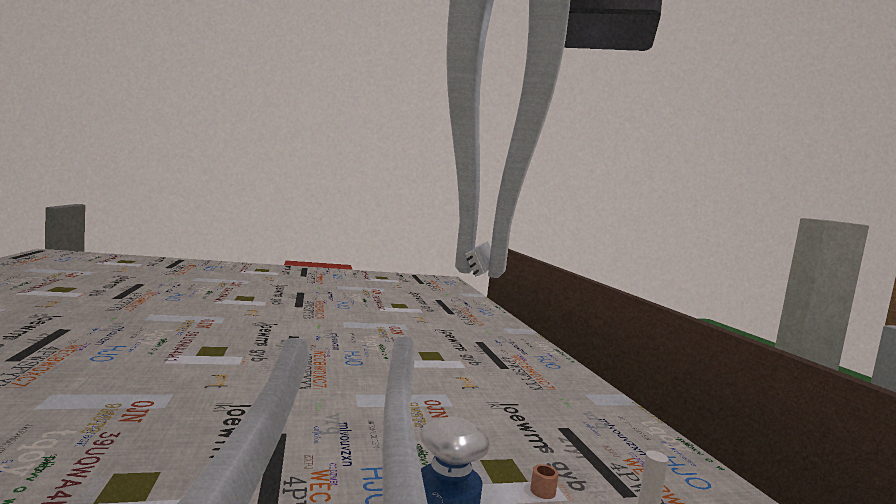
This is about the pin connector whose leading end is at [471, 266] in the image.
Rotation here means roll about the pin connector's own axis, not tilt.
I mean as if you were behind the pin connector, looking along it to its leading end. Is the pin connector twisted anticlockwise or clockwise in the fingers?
clockwise
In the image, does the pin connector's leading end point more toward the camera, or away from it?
toward
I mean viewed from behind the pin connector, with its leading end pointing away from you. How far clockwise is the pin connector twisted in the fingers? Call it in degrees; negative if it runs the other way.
30
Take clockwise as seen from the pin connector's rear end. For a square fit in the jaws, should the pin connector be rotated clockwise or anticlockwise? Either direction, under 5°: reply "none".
anticlockwise
